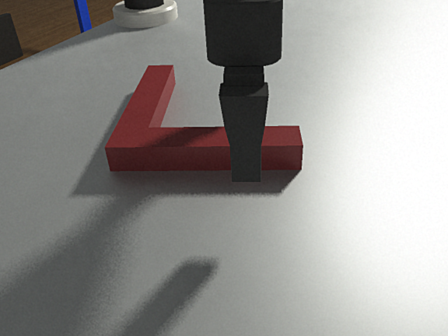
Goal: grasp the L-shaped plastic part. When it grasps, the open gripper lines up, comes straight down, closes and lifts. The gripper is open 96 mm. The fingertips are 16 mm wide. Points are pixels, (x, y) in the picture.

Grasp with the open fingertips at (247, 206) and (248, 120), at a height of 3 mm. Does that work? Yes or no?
Yes
